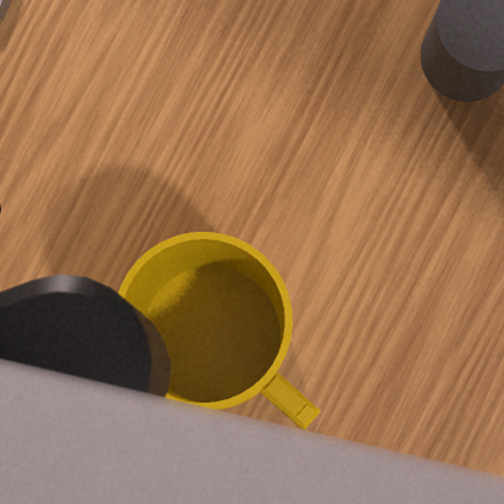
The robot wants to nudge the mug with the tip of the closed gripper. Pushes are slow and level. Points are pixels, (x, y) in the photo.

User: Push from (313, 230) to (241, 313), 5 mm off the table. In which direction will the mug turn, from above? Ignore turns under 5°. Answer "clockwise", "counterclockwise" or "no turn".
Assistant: no turn
